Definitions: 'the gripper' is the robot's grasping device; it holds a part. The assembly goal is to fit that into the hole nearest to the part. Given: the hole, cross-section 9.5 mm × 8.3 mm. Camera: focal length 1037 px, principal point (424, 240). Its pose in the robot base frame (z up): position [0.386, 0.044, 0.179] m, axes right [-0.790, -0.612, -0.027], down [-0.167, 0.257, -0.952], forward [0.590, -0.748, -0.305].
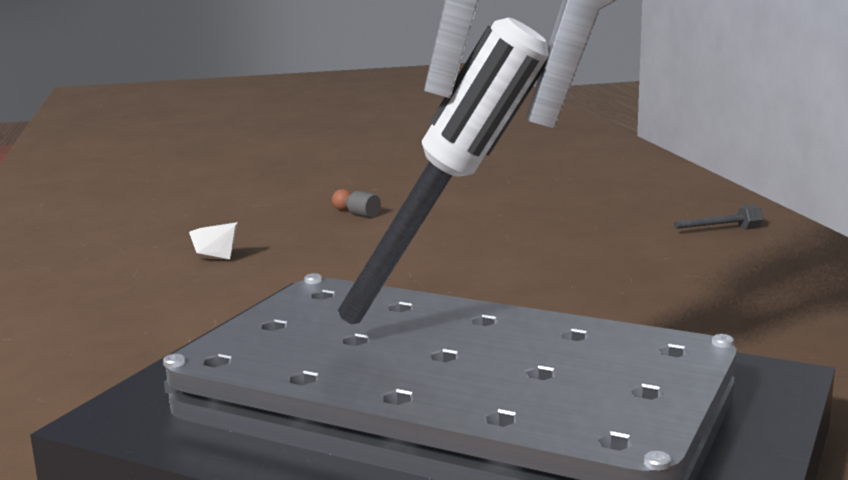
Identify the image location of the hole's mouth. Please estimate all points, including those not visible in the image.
(355, 339)
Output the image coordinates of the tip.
(348, 317)
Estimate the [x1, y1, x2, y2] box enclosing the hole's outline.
[343, 334, 367, 345]
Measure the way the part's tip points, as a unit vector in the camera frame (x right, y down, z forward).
[-0.50, 0.79, 0.35]
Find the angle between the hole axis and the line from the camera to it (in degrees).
67°
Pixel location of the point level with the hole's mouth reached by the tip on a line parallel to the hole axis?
(349, 344)
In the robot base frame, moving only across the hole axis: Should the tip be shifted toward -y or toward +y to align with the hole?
-y
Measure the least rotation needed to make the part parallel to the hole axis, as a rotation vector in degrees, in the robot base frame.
[-15, 28, 0]
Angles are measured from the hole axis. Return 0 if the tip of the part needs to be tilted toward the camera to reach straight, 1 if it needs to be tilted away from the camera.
0
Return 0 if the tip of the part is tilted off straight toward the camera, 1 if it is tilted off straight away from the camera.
1
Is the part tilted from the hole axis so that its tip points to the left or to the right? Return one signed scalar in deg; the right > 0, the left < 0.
-31
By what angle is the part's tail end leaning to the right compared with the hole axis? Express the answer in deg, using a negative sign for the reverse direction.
+31
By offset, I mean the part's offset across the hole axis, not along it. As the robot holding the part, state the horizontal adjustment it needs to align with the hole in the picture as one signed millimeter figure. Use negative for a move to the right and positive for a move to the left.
-2.0 mm
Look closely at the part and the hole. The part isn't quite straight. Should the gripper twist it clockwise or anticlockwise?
clockwise
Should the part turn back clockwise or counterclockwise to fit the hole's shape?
clockwise
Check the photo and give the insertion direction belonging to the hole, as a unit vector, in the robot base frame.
[0.00, 0.00, -1.00]
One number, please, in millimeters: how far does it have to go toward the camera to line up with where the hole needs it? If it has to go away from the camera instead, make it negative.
-3.4 mm
